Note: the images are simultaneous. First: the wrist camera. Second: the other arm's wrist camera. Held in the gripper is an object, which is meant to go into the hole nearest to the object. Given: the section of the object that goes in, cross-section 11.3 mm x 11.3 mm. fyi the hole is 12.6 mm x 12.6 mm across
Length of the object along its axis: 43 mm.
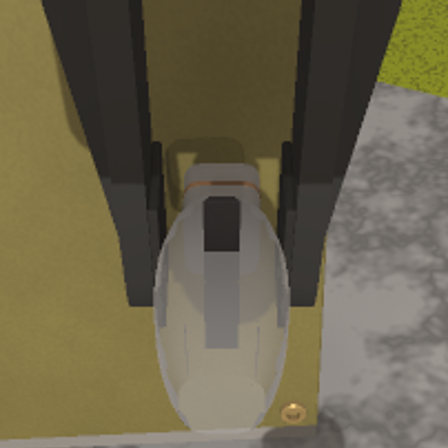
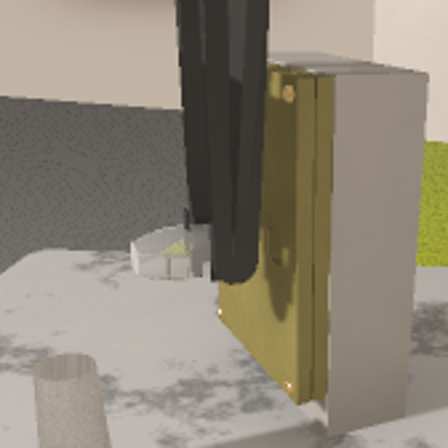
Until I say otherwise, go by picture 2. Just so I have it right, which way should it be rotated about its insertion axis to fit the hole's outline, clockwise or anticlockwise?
Anticlockwise

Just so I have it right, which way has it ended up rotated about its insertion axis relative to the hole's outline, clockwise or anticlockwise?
Clockwise

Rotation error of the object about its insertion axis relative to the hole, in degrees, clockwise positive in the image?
+4

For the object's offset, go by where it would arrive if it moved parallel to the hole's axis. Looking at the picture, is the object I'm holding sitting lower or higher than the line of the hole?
higher

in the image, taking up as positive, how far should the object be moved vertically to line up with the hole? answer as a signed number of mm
-2.4 mm

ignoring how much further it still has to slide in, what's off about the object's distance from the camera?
it's too close

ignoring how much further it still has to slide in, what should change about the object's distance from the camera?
make it farther

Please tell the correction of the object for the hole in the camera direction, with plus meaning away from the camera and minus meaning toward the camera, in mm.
+3.9 mm
